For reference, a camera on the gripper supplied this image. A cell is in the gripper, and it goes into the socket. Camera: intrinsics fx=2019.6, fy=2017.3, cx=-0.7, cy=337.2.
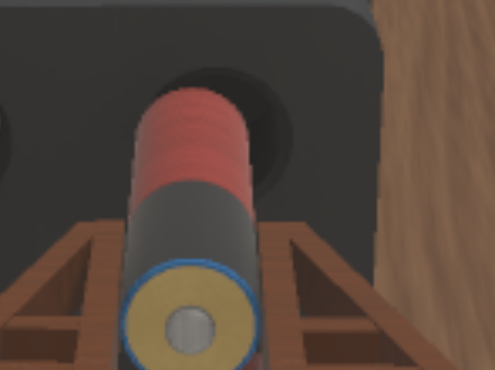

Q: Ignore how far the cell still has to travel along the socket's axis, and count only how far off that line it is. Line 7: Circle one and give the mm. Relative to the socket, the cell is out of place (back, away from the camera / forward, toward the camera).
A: Forward, toward the camera, 1 mm
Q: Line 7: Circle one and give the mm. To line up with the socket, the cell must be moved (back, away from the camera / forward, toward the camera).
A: Back, away from the camera, 1 mm
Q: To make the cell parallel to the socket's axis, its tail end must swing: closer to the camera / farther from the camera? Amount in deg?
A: 0.0°
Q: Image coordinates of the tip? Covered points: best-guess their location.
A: [191, 141]
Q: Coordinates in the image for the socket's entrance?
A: [215, 141]
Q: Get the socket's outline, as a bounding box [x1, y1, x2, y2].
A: [150, 78, 281, 202]
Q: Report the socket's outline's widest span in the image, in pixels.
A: 132
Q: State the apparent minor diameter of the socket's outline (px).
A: 125
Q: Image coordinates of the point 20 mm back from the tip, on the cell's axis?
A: [191, 214]
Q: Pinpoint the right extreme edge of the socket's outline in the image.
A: [281, 140]
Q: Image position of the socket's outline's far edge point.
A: [215, 203]
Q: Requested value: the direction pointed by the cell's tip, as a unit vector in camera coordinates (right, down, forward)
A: [0.09, -0.40, 0.91]
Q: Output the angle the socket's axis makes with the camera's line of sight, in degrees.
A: 18.0
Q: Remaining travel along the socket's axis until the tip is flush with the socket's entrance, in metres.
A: 0.003 m
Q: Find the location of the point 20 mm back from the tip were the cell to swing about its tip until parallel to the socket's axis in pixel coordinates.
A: [190, 214]
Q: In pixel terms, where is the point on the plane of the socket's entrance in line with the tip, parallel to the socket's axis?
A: [191, 132]
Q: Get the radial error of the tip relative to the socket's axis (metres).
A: 0.002
